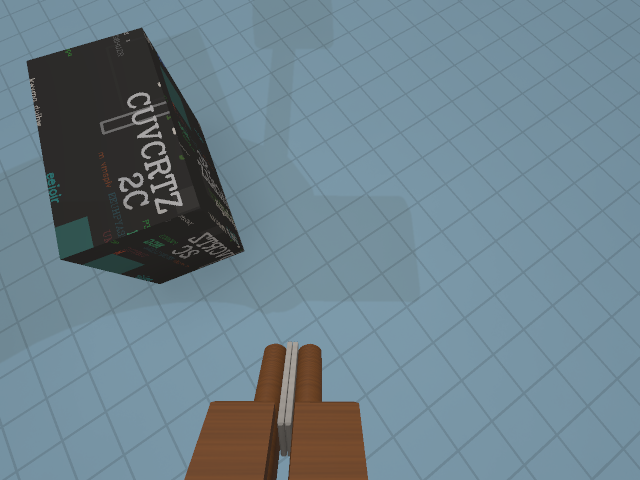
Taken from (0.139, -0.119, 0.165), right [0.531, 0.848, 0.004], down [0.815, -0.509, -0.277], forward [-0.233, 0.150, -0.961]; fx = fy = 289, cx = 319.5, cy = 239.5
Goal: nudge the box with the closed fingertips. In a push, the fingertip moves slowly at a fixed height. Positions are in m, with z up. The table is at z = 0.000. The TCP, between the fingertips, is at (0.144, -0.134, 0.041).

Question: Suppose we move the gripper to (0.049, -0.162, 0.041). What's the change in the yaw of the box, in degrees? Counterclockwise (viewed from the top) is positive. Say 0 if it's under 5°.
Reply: -16

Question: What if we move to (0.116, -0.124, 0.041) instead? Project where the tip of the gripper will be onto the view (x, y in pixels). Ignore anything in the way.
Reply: (281, 283)
